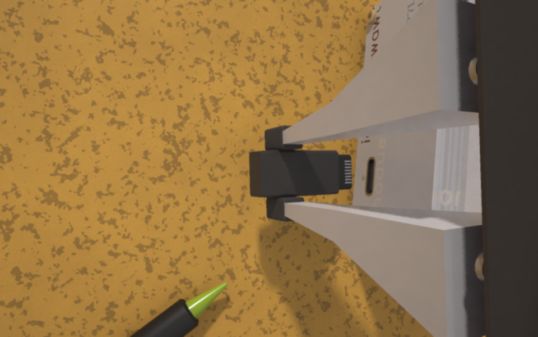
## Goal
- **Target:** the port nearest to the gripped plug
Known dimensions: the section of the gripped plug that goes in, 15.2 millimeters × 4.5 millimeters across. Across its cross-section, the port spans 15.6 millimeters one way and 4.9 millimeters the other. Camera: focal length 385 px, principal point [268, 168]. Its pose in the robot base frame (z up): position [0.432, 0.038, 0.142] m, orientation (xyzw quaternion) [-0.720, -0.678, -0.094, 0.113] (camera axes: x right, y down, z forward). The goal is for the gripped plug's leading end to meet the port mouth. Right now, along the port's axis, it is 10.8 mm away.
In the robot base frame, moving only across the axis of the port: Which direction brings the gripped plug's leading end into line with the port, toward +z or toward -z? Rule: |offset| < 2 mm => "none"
none
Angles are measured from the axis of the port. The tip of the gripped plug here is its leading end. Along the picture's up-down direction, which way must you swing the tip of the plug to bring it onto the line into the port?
Downward
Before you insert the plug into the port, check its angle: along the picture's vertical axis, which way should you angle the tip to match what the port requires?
Down
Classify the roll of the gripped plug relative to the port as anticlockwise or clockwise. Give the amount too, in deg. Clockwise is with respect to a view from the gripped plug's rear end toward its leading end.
0°
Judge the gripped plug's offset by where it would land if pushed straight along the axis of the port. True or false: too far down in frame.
False
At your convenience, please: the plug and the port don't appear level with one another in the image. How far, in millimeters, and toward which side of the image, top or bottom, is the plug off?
Toward the top, 0.8 mm
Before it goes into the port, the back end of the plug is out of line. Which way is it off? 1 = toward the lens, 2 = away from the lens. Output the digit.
1
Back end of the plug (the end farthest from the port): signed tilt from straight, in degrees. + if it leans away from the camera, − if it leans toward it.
-13°
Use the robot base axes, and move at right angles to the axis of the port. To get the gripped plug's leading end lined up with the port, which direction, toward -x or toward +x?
+x
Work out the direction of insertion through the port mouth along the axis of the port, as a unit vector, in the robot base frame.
[0.16, 0.99, 0.00]
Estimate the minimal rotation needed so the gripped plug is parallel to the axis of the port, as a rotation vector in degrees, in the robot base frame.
[12, -2, -8]
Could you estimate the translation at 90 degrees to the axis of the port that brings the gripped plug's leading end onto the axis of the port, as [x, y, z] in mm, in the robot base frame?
[0.8, -0.1, 0.0]
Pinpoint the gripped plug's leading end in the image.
[348, 171]
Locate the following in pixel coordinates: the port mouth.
[370, 176]
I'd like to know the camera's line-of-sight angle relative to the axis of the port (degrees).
59°
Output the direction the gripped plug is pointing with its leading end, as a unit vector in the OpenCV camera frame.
[0.87, -0.01, 0.49]
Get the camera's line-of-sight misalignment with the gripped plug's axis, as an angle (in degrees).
49°
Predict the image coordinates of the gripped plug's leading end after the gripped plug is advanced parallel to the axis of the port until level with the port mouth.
[370, 174]
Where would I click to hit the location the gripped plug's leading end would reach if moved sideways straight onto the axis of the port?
[348, 173]
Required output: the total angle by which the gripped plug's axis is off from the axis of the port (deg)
14°
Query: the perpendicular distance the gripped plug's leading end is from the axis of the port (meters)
0.0008 m
